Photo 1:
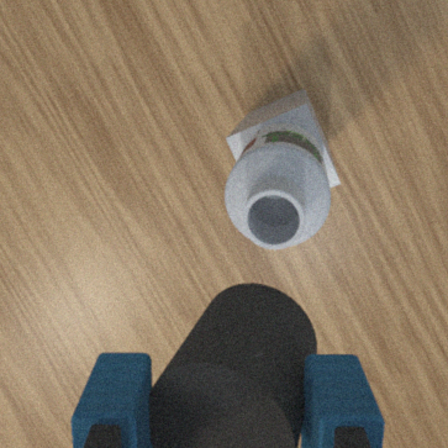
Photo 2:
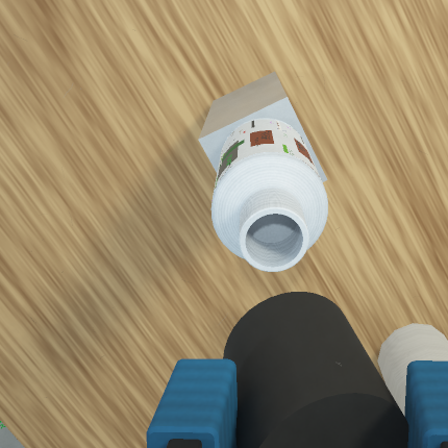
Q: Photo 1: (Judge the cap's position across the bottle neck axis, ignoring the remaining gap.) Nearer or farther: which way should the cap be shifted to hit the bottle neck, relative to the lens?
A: Nearer

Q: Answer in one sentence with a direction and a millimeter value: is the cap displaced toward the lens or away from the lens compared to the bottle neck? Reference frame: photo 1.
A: It is displaced 5 mm away from the lens.

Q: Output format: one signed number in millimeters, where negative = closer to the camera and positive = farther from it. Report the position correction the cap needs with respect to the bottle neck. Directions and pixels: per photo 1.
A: -5

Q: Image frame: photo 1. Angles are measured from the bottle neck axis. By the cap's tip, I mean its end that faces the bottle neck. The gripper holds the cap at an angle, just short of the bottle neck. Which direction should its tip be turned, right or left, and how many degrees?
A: Left, 9 degrees

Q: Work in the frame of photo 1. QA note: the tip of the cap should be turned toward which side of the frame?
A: Left

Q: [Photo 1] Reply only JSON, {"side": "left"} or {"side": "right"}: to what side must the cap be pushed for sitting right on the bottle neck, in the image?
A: {"side": "left"}

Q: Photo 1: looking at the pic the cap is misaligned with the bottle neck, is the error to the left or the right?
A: to the right
